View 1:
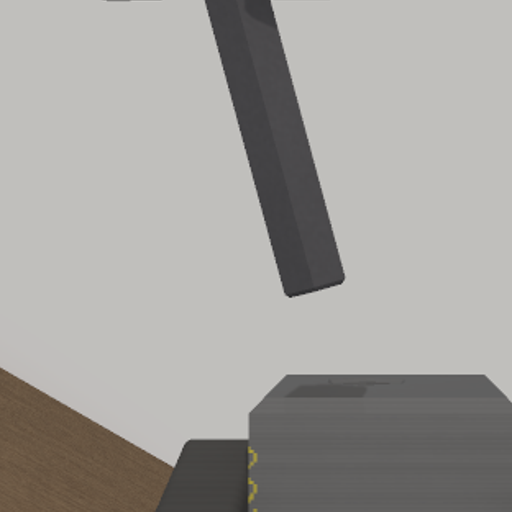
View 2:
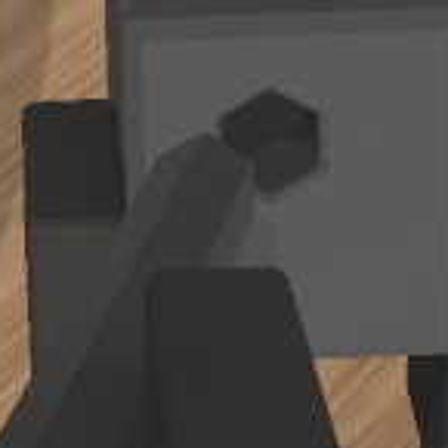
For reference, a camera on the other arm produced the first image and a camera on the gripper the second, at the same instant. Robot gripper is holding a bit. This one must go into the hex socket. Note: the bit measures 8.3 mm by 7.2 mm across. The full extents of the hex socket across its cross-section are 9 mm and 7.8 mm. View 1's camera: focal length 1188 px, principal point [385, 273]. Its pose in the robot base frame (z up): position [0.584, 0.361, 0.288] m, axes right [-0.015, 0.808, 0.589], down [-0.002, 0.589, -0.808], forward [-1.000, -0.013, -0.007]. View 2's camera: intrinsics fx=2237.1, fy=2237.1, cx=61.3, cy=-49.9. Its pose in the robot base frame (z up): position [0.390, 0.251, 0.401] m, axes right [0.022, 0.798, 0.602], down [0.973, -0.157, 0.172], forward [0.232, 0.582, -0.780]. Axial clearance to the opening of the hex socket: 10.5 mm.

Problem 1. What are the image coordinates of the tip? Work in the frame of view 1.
[316, 290]
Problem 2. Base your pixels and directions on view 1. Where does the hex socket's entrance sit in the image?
[366, 380]
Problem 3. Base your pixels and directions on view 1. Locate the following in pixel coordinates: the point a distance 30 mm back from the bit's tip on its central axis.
[249, 41]
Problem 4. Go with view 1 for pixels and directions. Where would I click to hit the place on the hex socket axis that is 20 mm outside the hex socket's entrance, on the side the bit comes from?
[366, 209]
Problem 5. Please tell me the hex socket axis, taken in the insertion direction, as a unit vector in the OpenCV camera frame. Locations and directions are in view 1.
[0.00, 1.00, 0.00]
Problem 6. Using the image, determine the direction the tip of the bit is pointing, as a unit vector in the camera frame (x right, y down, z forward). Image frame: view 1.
[0.26, 0.97, 0.03]
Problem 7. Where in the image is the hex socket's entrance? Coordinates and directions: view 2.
[270, 144]
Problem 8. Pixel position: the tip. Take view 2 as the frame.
[207, 181]
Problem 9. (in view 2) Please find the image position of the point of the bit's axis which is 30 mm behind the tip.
[119, 358]
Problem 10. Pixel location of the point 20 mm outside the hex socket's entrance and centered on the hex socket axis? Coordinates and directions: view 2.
[301, 235]
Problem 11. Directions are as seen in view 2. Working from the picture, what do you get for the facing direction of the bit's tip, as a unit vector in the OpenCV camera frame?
[0.24, -0.27, 0.93]
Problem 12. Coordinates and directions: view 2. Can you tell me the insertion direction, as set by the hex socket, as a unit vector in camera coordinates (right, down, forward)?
[-0.02, -0.24, 0.97]
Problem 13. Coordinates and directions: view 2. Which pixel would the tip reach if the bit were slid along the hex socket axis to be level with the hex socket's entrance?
[197, 136]
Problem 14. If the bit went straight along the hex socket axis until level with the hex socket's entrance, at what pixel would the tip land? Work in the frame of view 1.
[316, 380]
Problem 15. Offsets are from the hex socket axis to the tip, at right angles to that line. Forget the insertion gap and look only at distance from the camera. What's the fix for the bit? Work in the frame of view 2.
Move it away from the camera.
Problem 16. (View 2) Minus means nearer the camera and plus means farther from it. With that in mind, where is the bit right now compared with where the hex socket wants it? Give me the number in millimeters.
-2 mm
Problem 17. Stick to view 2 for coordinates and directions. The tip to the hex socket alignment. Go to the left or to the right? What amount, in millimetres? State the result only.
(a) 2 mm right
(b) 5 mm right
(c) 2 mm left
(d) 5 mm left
b
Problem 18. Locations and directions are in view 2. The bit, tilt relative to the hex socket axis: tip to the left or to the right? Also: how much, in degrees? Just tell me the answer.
Right, 15 deg
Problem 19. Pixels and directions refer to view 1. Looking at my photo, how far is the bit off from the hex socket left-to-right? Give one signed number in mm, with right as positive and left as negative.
-6 mm
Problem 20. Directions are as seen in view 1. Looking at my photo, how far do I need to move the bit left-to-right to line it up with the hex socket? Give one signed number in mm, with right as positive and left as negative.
+6 mm
